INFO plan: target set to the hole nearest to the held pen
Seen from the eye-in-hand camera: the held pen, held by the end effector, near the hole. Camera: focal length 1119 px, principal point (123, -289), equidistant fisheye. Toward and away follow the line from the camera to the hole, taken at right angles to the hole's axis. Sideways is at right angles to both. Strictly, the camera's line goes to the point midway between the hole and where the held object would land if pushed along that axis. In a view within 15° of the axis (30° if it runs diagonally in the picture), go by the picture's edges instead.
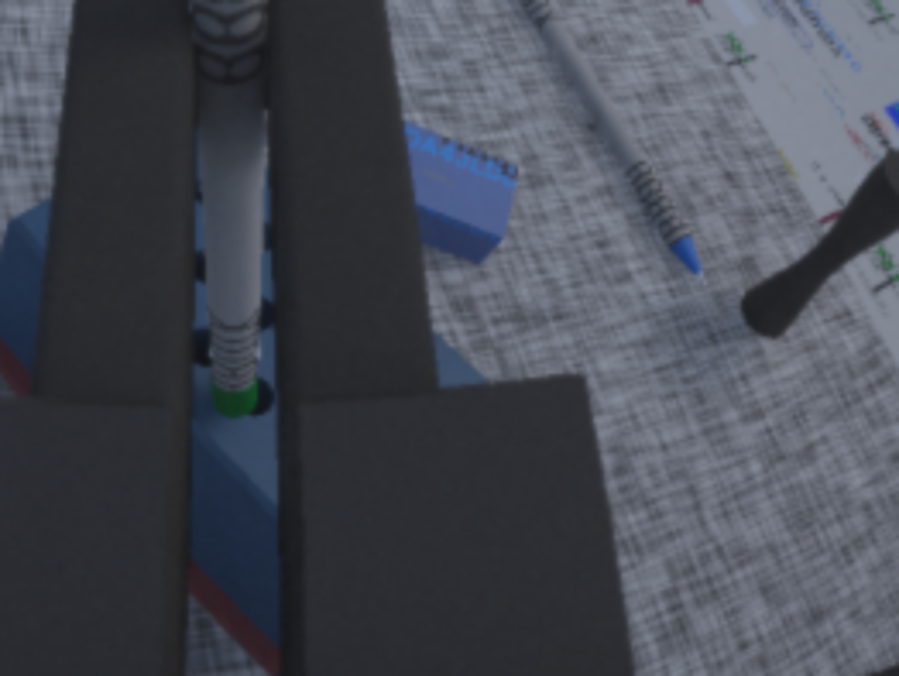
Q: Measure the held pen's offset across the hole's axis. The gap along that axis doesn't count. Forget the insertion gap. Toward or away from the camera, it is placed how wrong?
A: Too much toward the camera

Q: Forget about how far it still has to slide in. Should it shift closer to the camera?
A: No

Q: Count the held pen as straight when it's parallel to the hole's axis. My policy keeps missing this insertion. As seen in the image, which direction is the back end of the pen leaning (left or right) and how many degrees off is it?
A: Left, 13 degrees

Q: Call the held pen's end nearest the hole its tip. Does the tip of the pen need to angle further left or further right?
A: Further left

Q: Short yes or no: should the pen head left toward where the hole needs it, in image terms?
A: No

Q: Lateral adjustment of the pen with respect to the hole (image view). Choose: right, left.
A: Right
